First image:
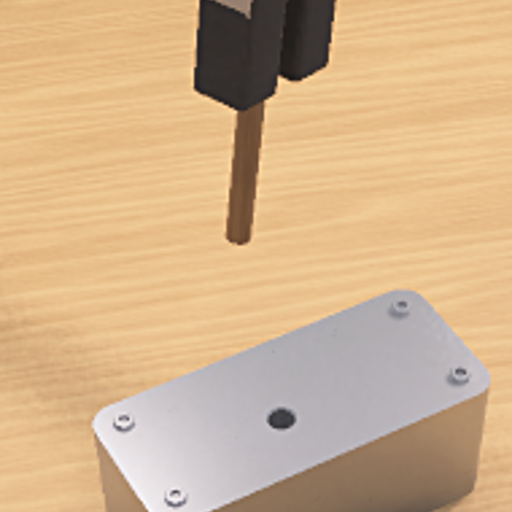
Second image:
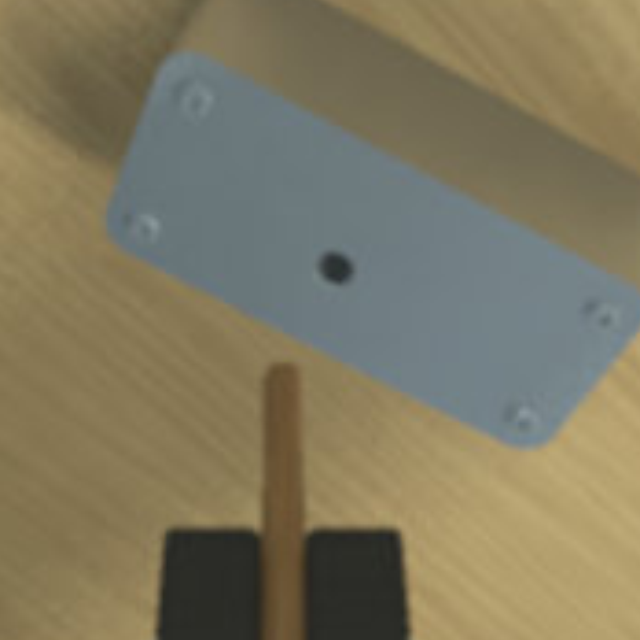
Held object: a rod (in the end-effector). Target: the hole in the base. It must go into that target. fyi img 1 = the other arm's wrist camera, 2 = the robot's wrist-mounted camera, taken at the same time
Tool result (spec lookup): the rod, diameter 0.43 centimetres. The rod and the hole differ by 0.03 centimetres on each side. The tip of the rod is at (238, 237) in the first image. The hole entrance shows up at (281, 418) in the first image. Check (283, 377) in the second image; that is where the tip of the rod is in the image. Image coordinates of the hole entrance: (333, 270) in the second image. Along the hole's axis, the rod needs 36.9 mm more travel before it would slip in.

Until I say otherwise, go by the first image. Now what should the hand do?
Swing the rod's back end 6.6° to the left and 10.0° toward the viewer, pivoting on its tip. Move the rod 6.8 mm to the right and 6.4 mm toward the viewer. Then guide it straight in.

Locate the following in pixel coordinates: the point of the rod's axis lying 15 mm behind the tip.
(246, 154)

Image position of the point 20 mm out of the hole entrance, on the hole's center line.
(280, 338)

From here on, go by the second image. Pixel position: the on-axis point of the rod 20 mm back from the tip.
(283, 495)

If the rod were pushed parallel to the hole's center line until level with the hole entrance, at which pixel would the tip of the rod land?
(341, 208)

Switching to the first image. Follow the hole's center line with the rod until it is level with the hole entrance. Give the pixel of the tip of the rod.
(243, 393)
